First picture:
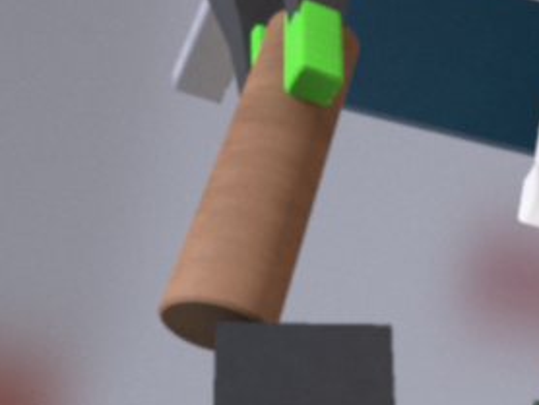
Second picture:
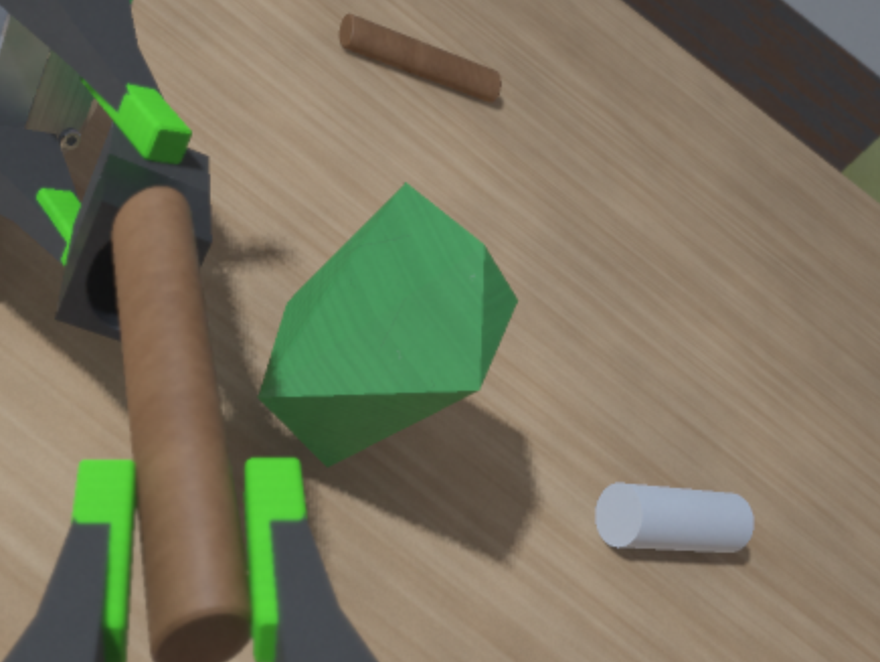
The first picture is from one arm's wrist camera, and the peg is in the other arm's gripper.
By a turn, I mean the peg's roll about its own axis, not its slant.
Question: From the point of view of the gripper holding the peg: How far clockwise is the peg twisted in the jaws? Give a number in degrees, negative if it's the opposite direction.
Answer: 19
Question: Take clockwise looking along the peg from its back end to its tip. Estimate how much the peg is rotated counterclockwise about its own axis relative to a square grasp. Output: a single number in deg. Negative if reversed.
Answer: -19
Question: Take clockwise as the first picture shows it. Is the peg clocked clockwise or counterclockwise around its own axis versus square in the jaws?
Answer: counterclockwise
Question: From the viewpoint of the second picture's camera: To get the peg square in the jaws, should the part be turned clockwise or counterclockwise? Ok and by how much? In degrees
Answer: counterclockwise, 19 degrees
